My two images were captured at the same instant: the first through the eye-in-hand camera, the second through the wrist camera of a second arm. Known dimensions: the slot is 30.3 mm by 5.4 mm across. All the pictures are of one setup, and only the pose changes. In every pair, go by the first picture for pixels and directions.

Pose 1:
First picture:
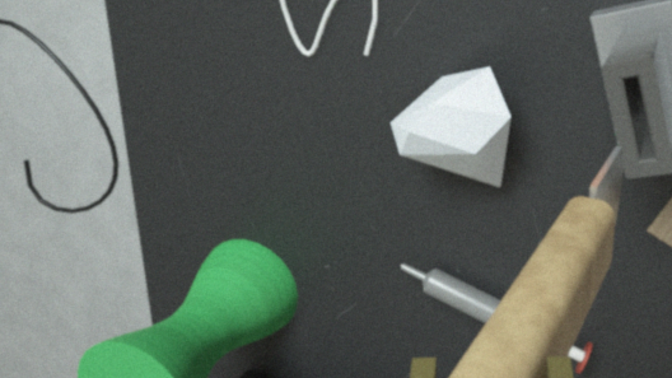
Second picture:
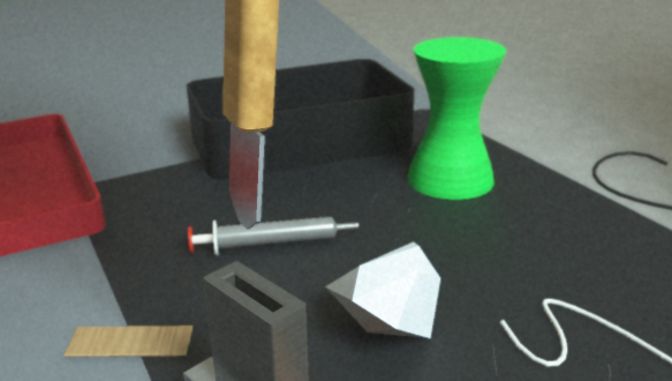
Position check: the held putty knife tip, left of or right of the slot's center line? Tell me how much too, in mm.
1 mm left
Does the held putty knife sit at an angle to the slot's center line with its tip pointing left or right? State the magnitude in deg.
6.1 deg right
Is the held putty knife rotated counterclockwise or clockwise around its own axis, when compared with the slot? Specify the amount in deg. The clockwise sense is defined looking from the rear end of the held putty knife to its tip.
15.7 deg clockwise
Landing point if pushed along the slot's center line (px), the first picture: [627, 152]

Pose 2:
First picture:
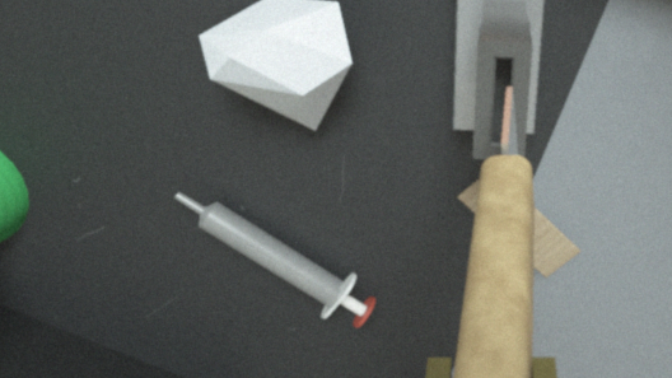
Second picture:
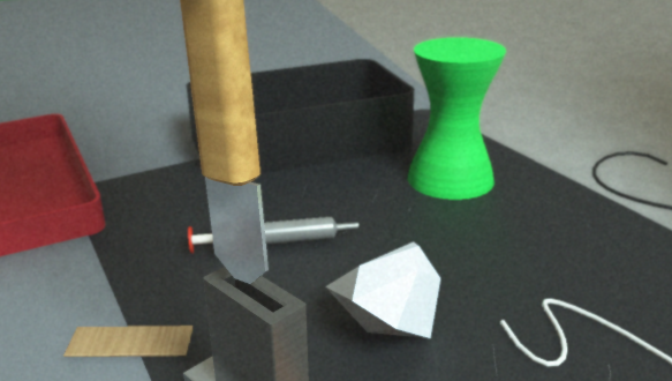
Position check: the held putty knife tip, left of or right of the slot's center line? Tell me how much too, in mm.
4 mm right
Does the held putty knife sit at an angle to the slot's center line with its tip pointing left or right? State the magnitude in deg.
2.8 deg right
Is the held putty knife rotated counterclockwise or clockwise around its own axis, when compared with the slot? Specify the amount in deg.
7.4 deg counterclockwise
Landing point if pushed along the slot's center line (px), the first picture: [513, 105]

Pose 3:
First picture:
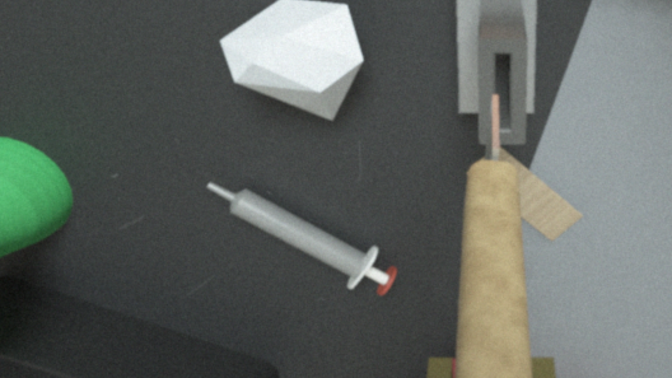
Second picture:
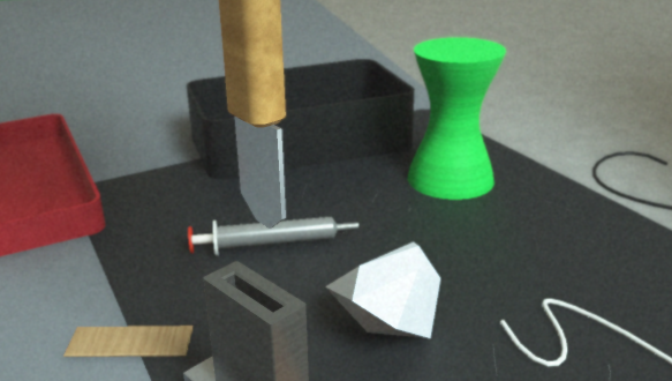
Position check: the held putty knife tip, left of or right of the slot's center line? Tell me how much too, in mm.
4 mm left
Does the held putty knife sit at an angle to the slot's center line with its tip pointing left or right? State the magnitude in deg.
0.0 deg
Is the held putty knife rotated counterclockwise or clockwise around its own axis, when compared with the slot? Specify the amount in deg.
6.2 deg clockwise
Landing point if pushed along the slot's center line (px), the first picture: [490, 83]

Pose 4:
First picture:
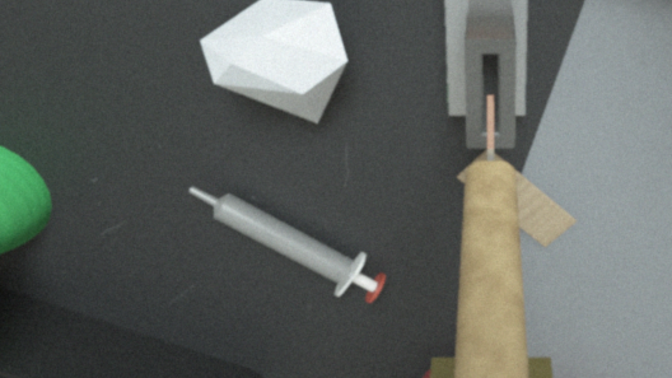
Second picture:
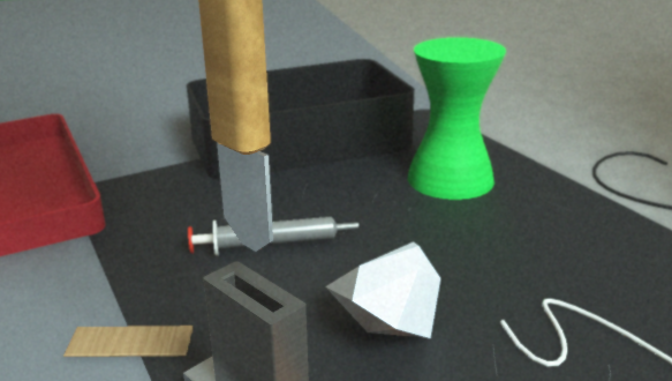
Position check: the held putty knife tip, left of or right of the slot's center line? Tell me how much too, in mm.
0 mm
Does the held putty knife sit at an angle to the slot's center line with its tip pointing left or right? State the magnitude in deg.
0.0 deg
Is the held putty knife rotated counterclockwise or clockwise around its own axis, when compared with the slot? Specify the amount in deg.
0.0 deg
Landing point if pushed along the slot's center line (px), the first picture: [490, 95]

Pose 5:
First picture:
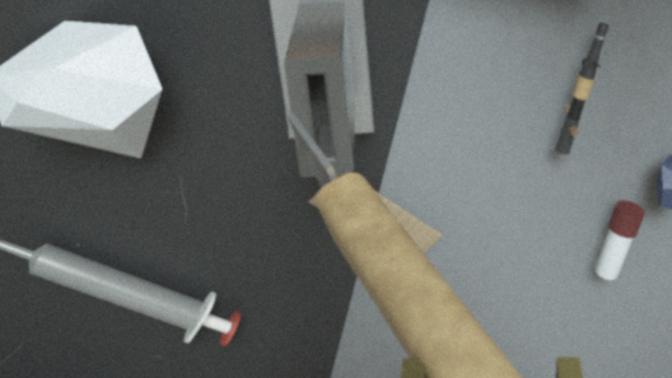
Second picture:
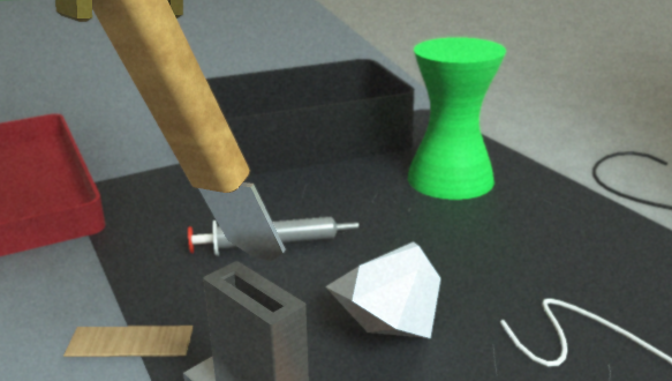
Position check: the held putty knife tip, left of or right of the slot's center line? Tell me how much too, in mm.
6 mm left
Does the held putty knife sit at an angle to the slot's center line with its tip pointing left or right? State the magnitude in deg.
21.0 deg left
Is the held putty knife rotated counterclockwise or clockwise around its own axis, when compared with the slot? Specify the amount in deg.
14.4 deg counterclockwise
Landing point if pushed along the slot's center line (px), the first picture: [301, 120]
